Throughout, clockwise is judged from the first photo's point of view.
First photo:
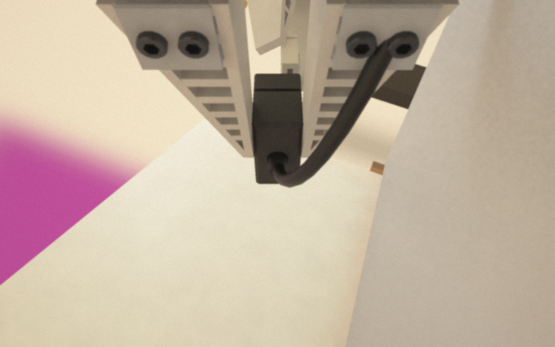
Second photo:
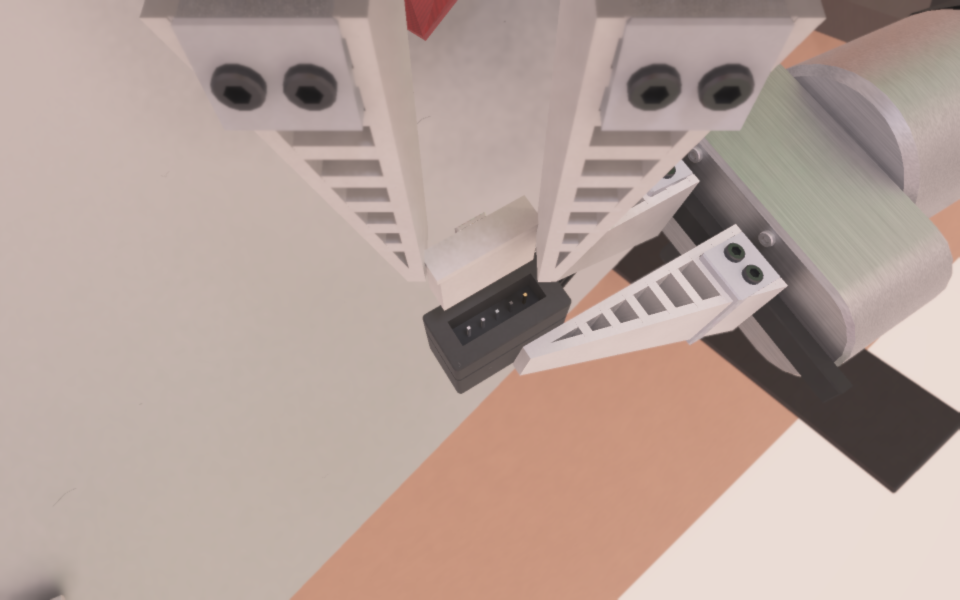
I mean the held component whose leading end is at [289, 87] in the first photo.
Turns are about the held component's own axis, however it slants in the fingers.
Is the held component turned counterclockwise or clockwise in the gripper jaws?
Clockwise
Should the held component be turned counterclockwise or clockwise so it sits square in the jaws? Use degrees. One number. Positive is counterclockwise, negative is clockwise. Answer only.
31.9
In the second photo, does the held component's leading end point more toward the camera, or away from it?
Away
